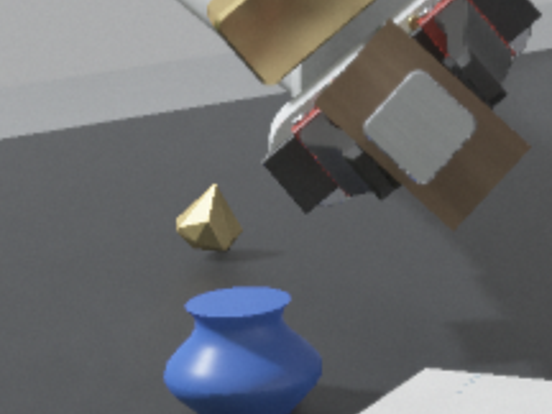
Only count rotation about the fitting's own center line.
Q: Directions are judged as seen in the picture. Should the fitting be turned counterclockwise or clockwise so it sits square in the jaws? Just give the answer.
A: Clockwise
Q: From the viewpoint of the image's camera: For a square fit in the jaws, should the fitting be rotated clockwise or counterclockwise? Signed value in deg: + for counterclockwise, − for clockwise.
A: -7
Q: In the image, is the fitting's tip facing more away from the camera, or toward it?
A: Toward
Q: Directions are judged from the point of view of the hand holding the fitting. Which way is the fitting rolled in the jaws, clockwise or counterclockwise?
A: Clockwise
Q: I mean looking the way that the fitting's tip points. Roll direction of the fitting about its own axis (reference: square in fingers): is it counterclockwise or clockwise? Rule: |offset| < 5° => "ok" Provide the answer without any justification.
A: Clockwise
